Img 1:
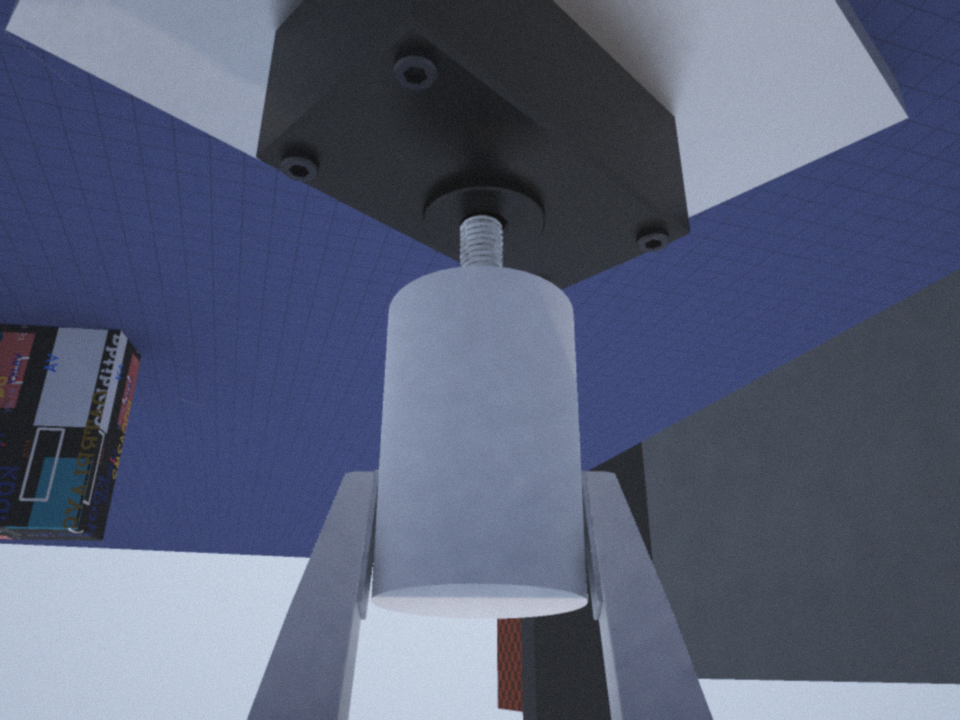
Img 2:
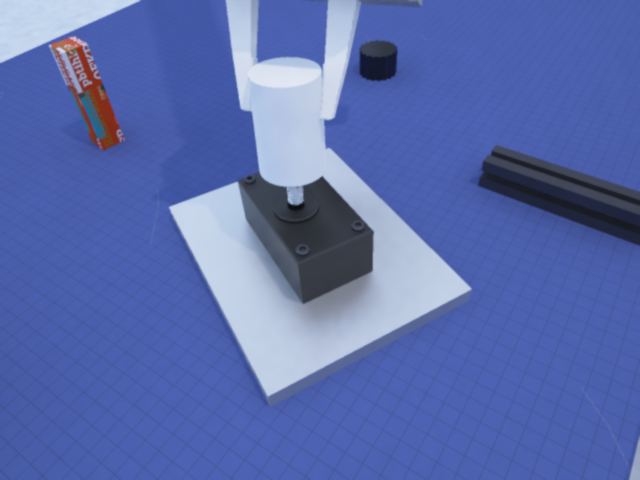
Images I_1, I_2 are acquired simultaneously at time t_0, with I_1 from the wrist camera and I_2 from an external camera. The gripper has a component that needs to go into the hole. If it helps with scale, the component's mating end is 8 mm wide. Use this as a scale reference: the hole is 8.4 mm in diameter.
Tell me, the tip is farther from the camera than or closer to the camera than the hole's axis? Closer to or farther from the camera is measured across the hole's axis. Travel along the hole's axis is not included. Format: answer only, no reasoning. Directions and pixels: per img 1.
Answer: Closer
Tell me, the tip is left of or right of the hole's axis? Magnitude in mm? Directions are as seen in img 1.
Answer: 0.4 mm left
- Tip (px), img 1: (481, 227)
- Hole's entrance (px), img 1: (483, 226)
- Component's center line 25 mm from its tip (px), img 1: (480, 344)
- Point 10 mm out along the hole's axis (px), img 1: (483, 271)
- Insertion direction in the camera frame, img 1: [0.00, -0.92, 0.40]
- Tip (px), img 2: (295, 200)
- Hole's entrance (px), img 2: (296, 204)
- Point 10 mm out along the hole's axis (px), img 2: (294, 189)
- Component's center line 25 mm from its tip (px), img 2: (292, 158)
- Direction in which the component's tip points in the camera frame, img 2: [0.03, 0.76, 0.65]
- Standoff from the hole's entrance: 1.4 mm
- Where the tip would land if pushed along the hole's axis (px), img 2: (296, 202)
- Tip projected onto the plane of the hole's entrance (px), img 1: (481, 221)
